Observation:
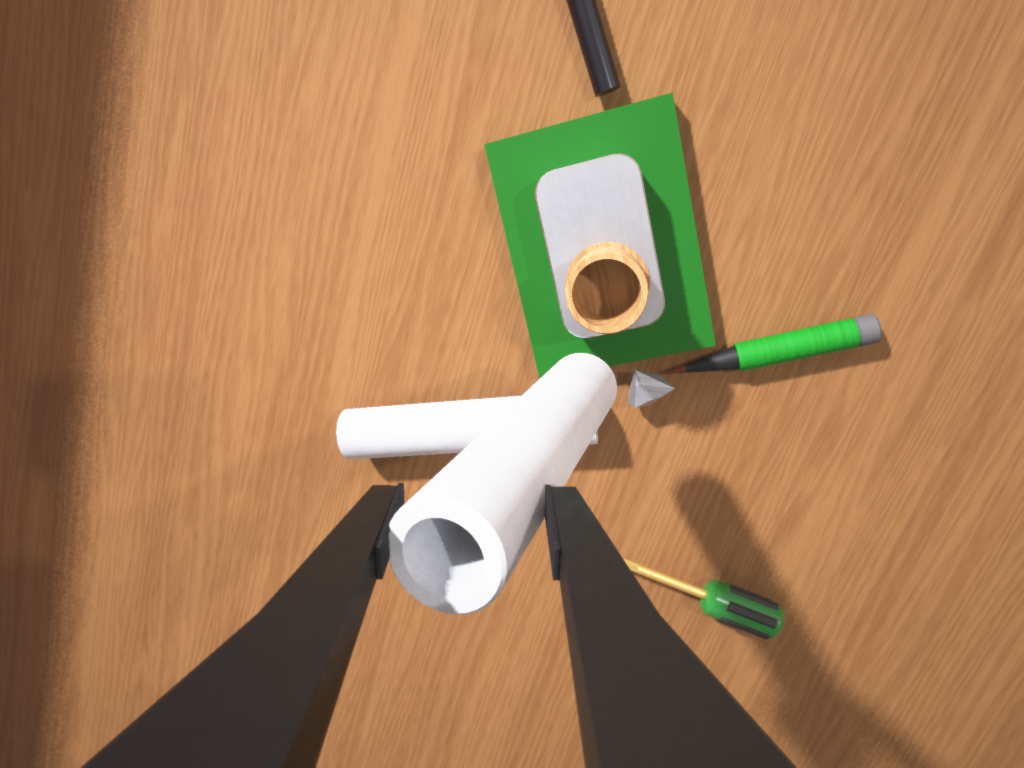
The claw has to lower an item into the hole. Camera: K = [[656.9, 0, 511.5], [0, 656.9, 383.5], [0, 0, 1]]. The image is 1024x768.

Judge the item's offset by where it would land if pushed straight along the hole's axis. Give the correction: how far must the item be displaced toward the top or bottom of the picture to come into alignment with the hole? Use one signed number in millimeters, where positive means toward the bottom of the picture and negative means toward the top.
-34.5 mm
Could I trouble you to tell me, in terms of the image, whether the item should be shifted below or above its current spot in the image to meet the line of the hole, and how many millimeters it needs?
Above, 34.5 mm
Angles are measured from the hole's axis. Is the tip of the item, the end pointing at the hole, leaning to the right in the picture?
Yes
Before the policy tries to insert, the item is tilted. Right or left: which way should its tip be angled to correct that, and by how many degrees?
Left, 10 degrees
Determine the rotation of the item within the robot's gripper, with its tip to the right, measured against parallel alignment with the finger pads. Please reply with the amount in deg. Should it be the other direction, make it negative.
19
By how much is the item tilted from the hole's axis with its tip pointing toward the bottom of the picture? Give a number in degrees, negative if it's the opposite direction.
0
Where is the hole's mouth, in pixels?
[606, 293]
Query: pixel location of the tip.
[582, 386]
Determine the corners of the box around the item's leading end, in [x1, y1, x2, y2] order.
[549, 353, 616, 419]
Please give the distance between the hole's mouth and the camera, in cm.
27.2 cm
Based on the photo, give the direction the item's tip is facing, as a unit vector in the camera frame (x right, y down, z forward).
[0.31, -0.26, 0.91]
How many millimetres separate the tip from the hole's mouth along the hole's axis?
Can't tell exactly when looking along the axis: about 12 to 40 mm. A look from the side would settle it.
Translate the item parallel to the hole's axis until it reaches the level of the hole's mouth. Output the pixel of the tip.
[584, 375]
